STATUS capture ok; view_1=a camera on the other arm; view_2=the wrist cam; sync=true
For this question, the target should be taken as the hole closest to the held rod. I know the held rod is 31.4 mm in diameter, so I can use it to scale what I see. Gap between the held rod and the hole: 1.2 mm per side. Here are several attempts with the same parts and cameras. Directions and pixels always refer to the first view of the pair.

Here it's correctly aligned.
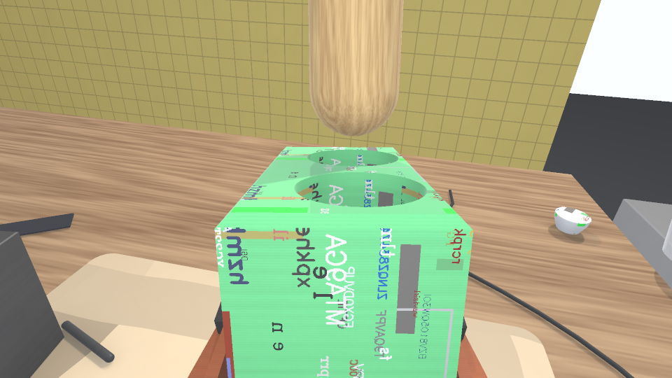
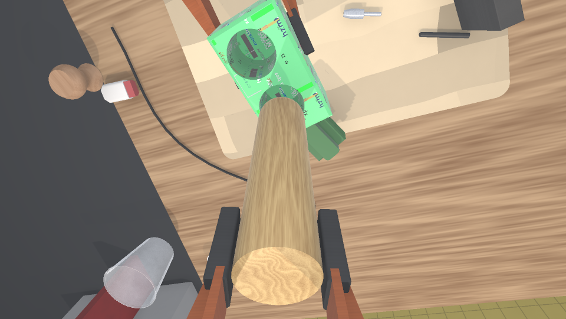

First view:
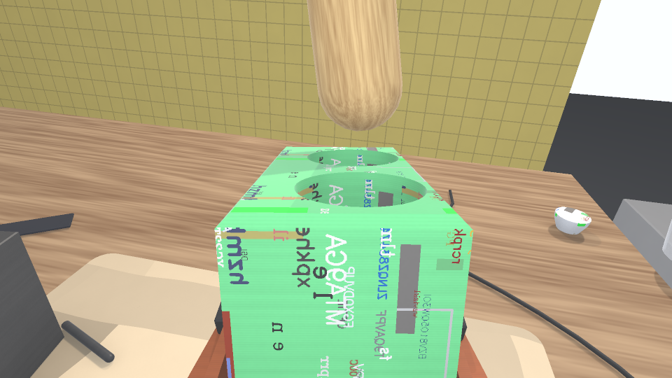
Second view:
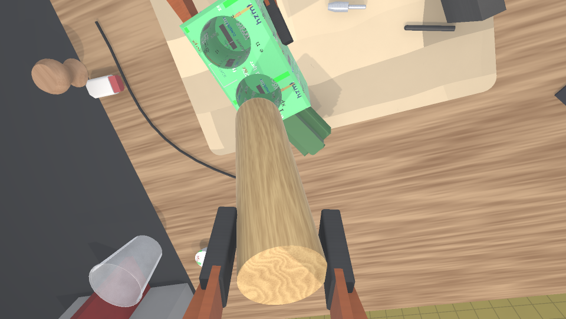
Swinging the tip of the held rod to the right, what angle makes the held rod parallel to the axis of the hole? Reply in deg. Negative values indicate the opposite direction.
-7.2

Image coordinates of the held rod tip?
[364, 130]

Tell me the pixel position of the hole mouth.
[352, 156]

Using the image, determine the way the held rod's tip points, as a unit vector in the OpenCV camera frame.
[0.12, 0.97, 0.19]

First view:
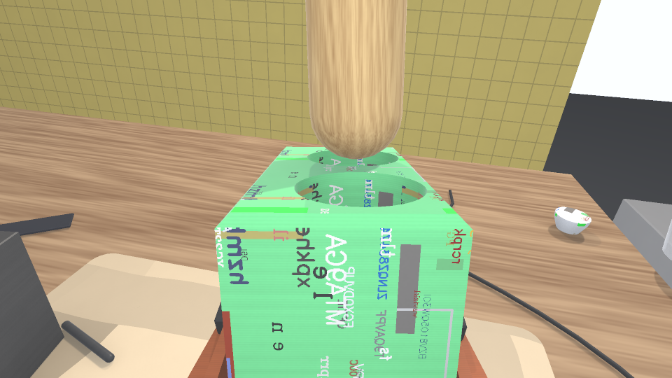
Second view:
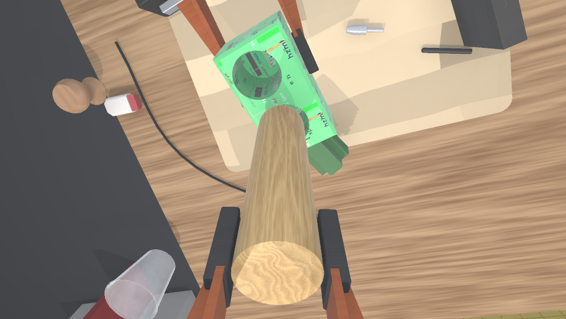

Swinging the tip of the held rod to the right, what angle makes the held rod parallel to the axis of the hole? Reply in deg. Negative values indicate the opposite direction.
-1.1

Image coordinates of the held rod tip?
[355, 157]

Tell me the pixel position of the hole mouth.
[352, 156]

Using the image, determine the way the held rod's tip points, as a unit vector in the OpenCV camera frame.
[0.02, 0.95, 0.30]
